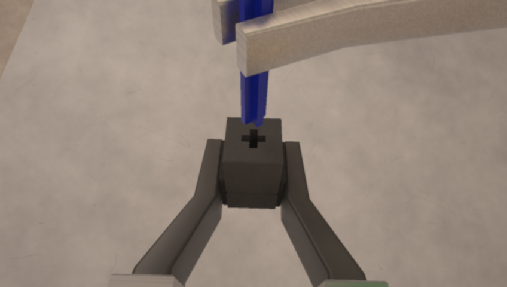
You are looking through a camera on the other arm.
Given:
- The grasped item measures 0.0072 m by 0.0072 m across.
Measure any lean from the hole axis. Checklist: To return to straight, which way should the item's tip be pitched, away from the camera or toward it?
The tip should be pitched 2° away from the camera.

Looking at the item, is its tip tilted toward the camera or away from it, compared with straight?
toward

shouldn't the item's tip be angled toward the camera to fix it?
no

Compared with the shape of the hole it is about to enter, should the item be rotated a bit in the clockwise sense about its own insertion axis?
Yes

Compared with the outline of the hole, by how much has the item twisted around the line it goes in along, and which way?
Anticlockwise, 33°.

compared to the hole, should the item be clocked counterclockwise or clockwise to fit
clockwise
